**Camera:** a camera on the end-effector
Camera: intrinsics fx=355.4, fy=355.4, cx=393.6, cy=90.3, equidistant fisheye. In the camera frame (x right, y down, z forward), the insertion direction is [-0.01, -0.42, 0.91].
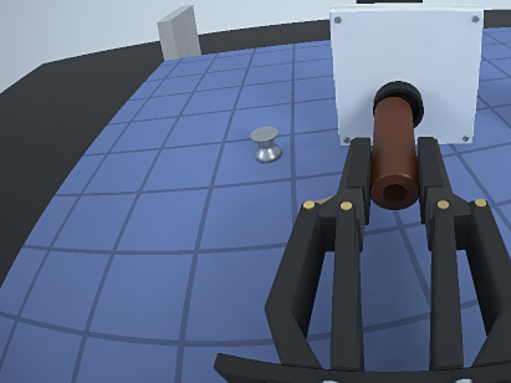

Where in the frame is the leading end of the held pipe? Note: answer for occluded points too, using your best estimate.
[393, 113]
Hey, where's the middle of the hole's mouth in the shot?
[398, 111]
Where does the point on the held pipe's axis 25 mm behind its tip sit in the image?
[393, 134]
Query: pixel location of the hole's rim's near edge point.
[398, 93]
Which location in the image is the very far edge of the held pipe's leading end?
[393, 129]
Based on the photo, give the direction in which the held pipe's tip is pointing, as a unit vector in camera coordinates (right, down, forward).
[-0.01, -0.43, 0.90]
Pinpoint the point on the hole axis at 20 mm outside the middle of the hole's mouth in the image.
[399, 127]
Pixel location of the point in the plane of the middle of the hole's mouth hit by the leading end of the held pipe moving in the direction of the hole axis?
[393, 112]
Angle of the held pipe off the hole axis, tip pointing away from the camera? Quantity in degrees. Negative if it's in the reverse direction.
-1
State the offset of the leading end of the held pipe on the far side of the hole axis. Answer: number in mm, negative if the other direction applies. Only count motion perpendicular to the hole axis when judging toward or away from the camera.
0.1
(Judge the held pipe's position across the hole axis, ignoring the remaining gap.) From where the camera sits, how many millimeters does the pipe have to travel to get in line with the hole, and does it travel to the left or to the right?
3.4 mm, to the right
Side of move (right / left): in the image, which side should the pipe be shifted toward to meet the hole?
Right
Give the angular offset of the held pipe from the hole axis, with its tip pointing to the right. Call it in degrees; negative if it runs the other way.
0
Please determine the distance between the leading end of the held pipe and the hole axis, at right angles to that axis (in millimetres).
3.4 mm
